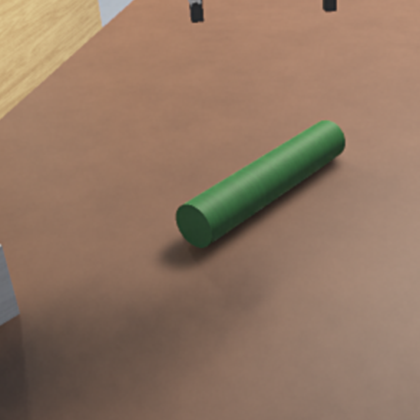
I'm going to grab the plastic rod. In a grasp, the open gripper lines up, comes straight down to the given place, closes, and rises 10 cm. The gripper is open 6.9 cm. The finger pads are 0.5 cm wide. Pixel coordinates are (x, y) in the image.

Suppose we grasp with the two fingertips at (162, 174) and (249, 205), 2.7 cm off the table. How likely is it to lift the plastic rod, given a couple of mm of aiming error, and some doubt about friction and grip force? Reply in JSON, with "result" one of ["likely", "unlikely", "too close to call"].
{"result": "unlikely"}
